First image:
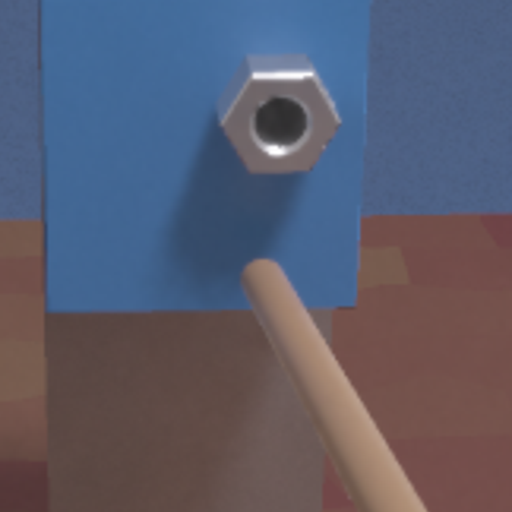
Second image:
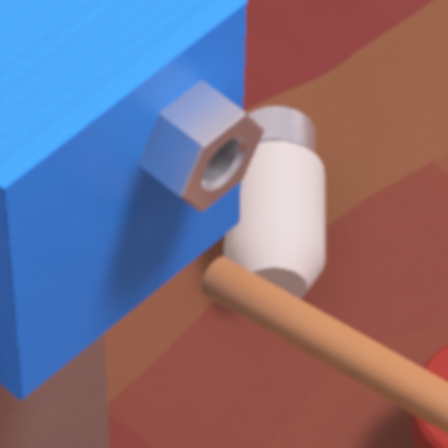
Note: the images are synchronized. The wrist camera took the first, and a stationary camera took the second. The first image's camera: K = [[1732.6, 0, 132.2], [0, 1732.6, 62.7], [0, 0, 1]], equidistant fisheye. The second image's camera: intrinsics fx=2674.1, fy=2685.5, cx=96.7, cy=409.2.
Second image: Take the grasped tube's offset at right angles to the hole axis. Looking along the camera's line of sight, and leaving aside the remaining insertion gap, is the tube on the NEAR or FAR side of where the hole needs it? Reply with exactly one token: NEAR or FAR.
FAR

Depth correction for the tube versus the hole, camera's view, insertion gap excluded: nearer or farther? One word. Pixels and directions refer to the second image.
nearer

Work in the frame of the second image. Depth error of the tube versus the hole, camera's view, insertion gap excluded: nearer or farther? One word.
farther

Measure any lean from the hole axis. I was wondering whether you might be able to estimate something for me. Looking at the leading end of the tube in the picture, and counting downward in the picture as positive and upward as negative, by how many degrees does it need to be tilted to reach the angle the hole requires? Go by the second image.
-7.6°

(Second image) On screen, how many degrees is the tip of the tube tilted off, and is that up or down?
7.6°, down

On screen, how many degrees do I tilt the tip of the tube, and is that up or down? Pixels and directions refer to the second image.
7.6°, up

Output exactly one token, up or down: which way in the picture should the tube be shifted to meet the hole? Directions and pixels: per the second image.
up

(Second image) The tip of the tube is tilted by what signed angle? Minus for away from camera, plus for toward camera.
-3.2°

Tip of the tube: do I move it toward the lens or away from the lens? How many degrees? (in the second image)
Toward the lens, 3.2°

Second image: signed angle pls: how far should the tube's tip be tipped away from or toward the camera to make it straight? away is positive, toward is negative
-3.2°
